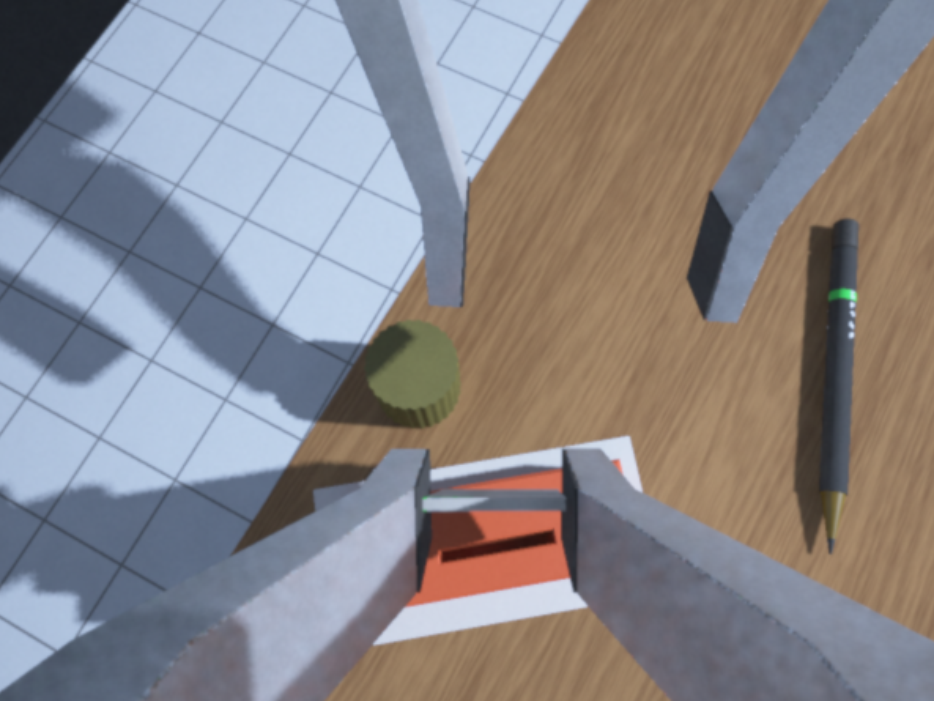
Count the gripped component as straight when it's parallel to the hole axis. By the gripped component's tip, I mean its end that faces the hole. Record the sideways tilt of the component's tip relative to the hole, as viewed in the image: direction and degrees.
Right, 3.8°
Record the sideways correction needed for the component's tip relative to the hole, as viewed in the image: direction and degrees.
Left, 3.8°
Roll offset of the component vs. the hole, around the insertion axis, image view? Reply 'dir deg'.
cw 9.9
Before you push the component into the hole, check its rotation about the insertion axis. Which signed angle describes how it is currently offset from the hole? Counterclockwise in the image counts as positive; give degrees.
-9.9°
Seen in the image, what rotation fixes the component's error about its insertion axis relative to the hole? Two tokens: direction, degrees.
anticlockwise 9.9
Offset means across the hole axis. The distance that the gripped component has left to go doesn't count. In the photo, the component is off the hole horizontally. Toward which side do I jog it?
The left side
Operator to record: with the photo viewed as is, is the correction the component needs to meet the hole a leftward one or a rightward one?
Leftward
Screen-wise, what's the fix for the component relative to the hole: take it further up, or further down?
Take it further down on the screen.
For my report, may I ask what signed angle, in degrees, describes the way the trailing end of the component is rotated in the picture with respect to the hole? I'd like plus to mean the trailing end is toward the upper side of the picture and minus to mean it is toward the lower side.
-9.6°
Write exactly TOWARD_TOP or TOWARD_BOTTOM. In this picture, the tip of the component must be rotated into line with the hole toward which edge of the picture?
TOWARD_BOTTOM
